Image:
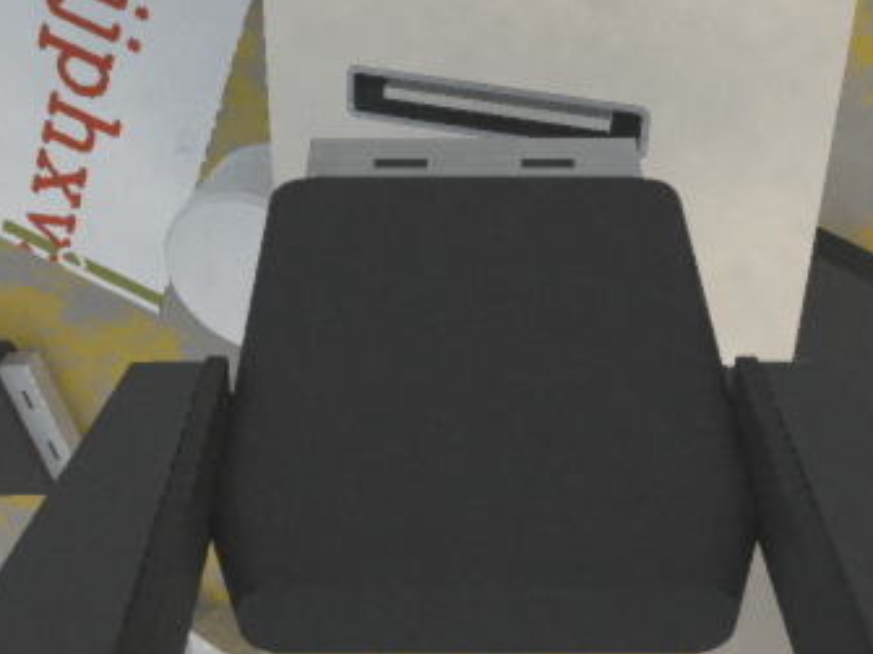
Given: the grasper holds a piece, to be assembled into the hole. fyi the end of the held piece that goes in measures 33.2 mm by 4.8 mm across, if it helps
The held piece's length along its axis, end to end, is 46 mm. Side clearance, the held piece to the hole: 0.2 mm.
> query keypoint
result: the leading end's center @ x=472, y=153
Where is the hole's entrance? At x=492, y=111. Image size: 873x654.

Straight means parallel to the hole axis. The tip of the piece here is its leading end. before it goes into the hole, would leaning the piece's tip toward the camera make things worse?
yes
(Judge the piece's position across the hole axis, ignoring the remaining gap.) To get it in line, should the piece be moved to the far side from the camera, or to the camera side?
To the far side from the camera, 2.1 mm.
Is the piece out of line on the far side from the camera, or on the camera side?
On the camera side, 2.1 mm.
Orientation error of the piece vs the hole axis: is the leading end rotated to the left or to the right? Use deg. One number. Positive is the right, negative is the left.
-17
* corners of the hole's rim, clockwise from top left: x=353, y=71, x=642, y=113, x=638, y=154, x=354, y=110
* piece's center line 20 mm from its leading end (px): x=477, y=309
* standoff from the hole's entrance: 12.1 mm
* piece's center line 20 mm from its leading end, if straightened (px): x=418, y=275
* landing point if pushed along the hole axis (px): x=498, y=97
